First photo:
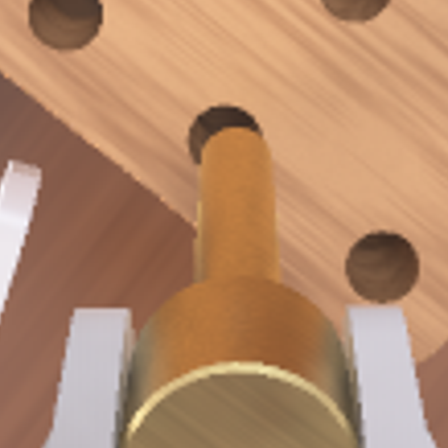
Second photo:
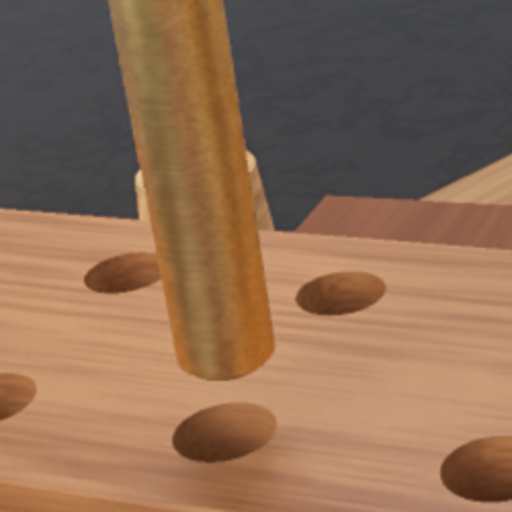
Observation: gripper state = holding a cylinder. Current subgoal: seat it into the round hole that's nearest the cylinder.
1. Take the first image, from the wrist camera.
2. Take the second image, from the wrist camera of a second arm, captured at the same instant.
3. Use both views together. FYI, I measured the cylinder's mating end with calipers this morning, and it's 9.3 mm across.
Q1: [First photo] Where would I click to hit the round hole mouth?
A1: [225, 141]

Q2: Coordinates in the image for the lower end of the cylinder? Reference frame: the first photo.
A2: [236, 159]

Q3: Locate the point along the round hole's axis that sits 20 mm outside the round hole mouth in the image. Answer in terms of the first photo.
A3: [222, 195]

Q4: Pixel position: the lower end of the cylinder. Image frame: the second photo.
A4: [227, 358]

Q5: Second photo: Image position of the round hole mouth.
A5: [224, 431]

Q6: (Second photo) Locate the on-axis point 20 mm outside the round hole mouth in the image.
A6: [188, 246]

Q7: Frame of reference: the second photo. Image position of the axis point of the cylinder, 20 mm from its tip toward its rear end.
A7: [194, 167]

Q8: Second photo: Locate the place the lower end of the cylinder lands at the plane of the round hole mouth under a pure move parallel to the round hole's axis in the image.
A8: [240, 426]

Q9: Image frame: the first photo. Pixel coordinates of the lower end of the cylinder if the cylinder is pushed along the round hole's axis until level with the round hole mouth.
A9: [236, 140]

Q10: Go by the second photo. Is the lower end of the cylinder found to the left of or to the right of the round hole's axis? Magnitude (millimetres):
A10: 1.6 mm right

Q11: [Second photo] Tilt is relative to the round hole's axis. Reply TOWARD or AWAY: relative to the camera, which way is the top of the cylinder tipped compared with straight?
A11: TOWARD

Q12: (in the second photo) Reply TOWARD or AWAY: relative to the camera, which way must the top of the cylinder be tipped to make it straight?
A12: AWAY

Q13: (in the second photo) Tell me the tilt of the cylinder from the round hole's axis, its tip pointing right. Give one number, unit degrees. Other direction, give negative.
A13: -1

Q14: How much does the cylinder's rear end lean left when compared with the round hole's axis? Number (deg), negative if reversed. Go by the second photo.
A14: -1

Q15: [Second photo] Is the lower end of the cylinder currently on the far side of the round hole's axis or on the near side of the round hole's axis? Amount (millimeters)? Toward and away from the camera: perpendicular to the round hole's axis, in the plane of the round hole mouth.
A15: 0.3 mm to the far side
